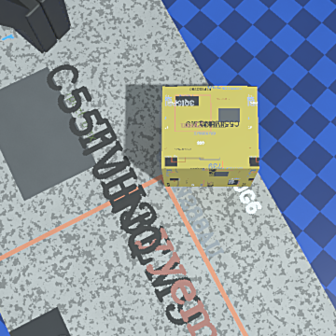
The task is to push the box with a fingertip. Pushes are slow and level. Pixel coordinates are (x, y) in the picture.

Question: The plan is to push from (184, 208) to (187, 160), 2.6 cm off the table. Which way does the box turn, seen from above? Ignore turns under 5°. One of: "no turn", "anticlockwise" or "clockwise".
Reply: clockwise
